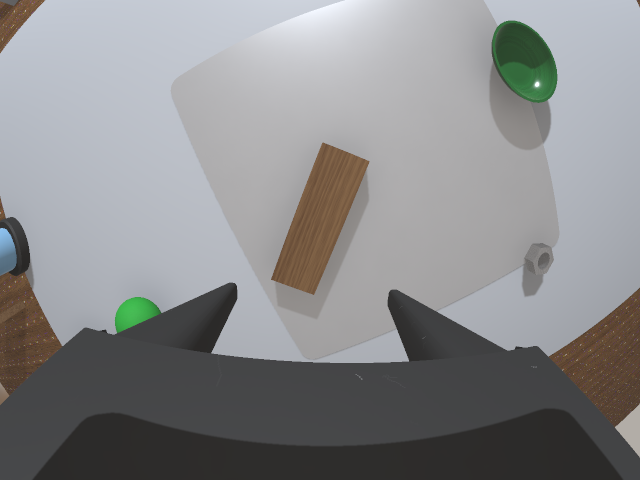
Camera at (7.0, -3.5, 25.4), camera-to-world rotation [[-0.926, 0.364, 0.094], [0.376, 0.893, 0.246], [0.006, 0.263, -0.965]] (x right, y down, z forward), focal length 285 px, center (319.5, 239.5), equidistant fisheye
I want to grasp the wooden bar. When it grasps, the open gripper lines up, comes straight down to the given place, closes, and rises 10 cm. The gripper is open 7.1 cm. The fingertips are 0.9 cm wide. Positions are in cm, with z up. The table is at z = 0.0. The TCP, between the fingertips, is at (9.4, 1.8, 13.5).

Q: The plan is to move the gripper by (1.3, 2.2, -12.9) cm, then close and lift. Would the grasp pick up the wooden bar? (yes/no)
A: yes

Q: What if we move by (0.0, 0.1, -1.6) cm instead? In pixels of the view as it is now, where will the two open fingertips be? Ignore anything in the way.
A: (246, 279) and (382, 285)

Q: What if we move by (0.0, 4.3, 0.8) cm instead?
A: (275, 369) and (412, 370)
